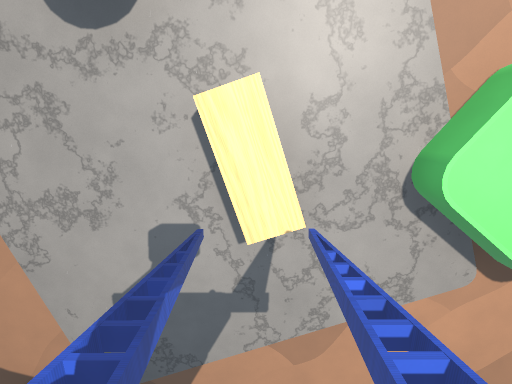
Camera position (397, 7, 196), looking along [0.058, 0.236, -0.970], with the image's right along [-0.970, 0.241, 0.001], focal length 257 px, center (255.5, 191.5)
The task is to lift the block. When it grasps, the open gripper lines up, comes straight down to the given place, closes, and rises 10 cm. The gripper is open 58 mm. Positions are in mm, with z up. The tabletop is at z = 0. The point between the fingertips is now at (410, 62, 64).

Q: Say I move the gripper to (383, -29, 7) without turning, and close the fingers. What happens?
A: The fingers miss it, and close on air.

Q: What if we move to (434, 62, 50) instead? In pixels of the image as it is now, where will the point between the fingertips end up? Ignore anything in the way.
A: (217, 233)

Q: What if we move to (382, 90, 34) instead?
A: (306, 244)

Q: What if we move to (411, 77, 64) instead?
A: (262, 258)
